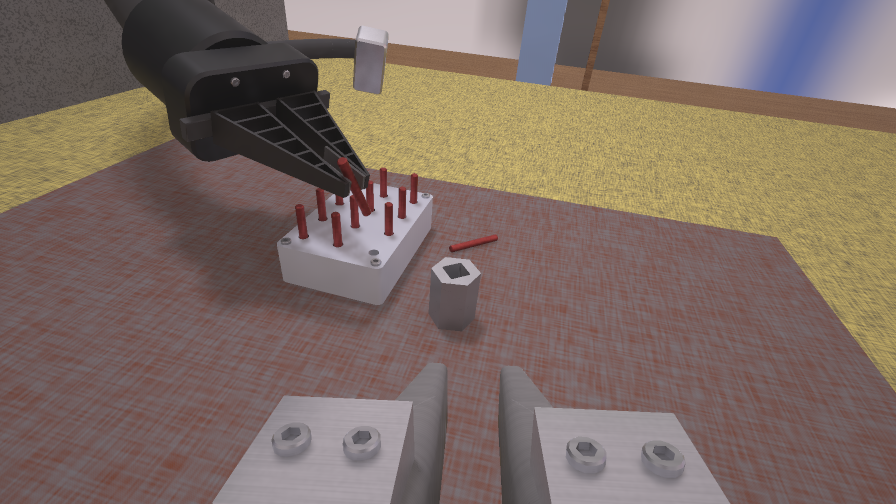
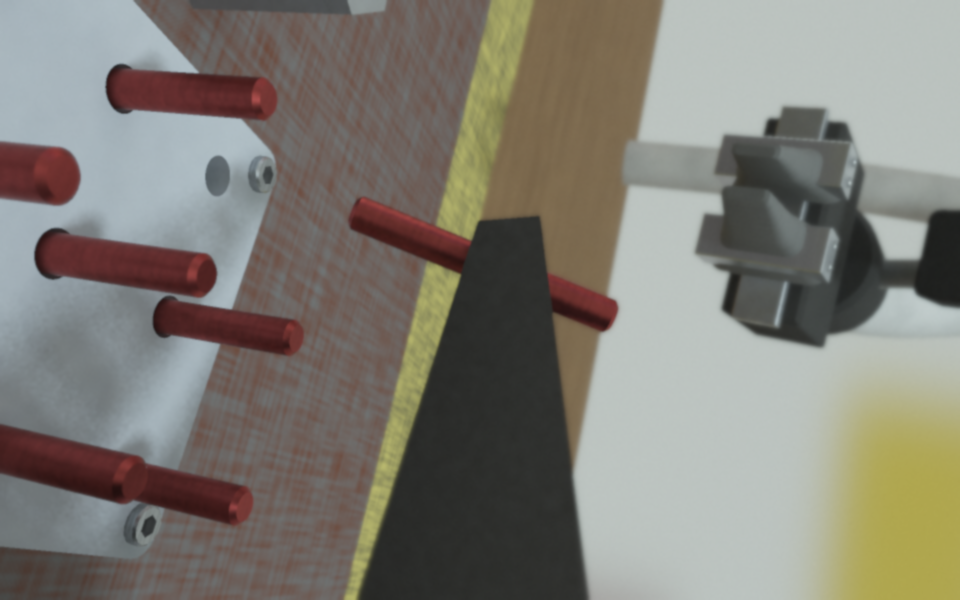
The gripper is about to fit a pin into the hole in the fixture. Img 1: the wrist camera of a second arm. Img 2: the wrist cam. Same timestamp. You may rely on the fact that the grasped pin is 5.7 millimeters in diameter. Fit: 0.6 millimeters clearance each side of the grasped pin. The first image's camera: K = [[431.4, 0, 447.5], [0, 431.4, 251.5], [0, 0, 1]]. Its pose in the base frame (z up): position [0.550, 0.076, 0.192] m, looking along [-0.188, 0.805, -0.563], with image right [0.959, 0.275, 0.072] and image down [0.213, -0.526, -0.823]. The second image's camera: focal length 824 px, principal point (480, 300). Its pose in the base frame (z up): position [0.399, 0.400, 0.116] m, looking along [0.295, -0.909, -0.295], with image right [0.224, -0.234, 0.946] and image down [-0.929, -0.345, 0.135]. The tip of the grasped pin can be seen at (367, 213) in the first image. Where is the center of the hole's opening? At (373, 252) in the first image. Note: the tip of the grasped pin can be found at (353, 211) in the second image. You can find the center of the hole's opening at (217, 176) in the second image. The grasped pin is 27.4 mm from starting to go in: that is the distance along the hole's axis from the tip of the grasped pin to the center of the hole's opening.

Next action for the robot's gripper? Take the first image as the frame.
Tilt the pin's rear end 16° right and 17° to the far side, pivoting on its tip. Move the pin 3.2 mm right and 3.1 mm to the near side. Then guide it straight in.
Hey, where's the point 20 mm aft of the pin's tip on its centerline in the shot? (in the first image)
(356, 191)
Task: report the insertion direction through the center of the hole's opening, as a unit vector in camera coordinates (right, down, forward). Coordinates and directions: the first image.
[-0.07, 0.82, 0.56]
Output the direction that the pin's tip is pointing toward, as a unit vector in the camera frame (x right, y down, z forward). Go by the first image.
[0.17, 0.58, 0.79]
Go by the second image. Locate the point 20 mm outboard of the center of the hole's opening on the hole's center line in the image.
(322, 187)
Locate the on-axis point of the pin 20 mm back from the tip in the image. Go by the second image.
(470, 259)
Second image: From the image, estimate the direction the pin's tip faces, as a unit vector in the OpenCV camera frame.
[-0.92, -0.38, -0.03]
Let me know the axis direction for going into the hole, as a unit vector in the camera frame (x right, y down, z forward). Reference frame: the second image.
[-0.95, -0.13, 0.29]
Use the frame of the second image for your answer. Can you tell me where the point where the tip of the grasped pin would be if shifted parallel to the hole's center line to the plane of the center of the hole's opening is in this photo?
(205, 194)
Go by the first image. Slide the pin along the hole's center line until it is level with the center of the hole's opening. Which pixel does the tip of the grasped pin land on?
(368, 250)
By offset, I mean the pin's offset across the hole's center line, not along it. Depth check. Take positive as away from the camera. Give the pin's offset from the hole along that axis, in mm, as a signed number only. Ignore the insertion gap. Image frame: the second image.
-3.1
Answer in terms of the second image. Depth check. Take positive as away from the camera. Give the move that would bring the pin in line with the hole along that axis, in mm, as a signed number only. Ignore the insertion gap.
+3.1
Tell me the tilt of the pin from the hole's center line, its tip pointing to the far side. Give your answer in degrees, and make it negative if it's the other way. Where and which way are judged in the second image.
-18
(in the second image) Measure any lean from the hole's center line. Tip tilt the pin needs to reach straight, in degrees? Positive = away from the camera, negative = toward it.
+18°
